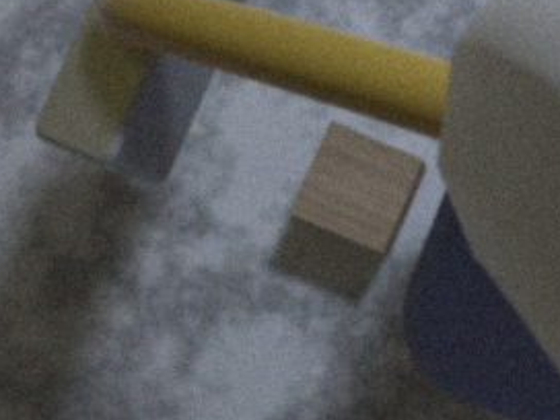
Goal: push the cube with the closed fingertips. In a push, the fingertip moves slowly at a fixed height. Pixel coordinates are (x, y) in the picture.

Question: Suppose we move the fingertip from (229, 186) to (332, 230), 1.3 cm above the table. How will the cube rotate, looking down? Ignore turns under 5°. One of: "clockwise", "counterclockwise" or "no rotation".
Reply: counterclockwise
